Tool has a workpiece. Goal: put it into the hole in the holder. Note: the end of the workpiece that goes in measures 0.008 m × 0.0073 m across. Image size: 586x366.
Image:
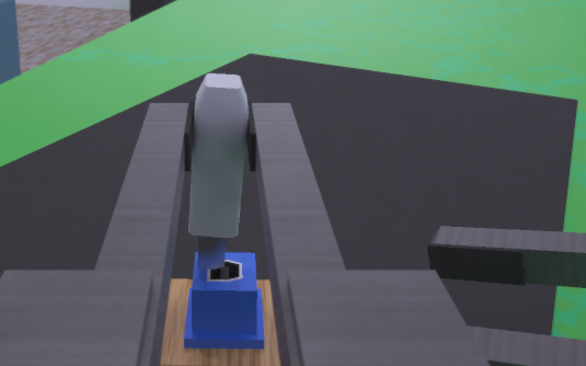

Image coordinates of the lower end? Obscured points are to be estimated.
x=210, y=260
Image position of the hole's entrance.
x=224, y=270
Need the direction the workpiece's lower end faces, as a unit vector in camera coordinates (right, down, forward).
[-0.06, 0.94, 0.33]
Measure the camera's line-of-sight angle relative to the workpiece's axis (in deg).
52
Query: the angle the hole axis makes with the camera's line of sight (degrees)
57
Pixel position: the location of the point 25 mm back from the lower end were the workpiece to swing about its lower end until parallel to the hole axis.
x=210, y=175
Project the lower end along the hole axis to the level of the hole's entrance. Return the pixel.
x=210, y=267
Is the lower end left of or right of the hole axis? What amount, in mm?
3.8 mm left
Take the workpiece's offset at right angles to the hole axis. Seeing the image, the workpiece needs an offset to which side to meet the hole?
The right
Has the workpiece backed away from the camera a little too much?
Yes
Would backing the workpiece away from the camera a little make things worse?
Yes
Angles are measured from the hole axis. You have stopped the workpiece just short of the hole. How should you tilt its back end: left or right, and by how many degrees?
Left, 4°
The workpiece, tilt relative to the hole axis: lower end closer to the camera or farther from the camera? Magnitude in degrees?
6° farther
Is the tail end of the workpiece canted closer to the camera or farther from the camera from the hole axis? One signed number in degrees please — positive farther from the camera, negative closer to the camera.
-6
